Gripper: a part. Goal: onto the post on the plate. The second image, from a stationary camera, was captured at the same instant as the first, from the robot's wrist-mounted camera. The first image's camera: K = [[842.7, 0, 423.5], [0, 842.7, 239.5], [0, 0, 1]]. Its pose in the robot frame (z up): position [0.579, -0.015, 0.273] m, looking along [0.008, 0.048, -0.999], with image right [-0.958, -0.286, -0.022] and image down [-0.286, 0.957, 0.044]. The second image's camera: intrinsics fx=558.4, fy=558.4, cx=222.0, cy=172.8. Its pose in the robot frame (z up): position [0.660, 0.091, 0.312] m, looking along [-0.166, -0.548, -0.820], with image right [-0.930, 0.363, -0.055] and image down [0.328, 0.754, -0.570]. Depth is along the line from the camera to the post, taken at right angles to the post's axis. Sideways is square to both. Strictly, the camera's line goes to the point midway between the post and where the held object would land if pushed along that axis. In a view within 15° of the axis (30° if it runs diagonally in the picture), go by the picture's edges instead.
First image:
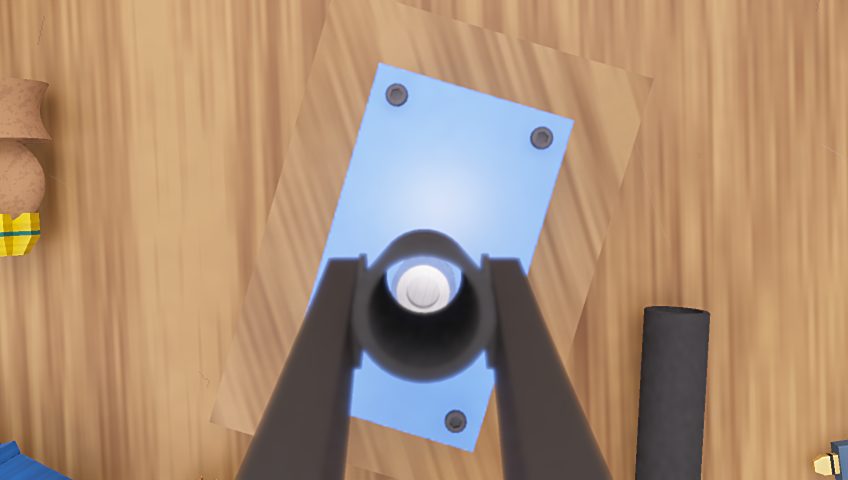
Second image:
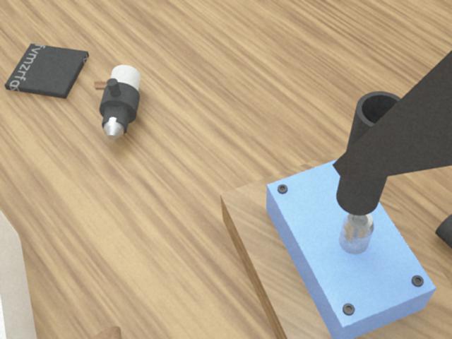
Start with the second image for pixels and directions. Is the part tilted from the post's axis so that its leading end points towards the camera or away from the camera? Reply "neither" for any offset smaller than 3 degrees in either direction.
neither
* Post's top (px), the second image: [360, 219]
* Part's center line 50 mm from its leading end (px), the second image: [382, 111]
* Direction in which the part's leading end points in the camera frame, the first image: [0.00, -0.04, 1.00]
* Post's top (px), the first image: [423, 292]
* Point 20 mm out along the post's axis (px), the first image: [420, 305]
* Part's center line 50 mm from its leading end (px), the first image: [424, 311]
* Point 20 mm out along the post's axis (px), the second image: [368, 192]
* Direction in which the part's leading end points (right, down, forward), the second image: [0.04, 0.58, 0.81]
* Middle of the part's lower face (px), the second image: [357, 198]
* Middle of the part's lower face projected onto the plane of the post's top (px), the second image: [353, 211]

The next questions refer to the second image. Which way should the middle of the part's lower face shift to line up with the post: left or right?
Right
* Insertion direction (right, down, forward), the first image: [0.02, -0.04, 1.00]
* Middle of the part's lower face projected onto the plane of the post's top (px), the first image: [425, 270]
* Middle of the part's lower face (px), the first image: [424, 275]
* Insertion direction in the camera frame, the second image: [0.05, 0.57, 0.82]

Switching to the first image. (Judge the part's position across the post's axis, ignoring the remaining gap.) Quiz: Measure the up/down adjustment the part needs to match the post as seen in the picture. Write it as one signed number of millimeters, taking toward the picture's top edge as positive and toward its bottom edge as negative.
-4.1 mm
